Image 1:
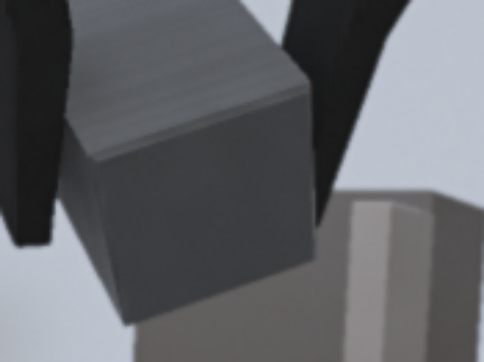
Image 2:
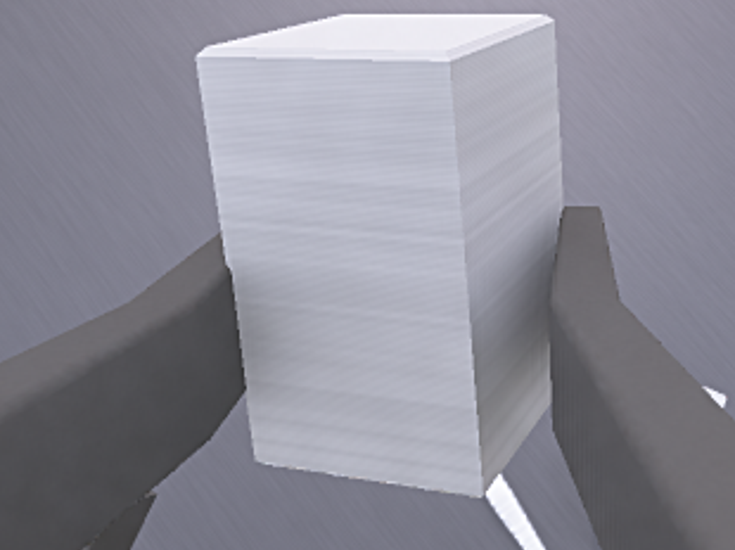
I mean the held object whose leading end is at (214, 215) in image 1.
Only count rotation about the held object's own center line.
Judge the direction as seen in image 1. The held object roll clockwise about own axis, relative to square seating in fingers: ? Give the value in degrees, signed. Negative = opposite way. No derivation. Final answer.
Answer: -17

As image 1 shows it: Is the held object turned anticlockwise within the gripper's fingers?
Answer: yes

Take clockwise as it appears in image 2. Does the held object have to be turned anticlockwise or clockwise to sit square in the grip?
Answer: anticlockwise

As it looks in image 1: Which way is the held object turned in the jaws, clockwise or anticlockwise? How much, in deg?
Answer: 17° anticlockwise
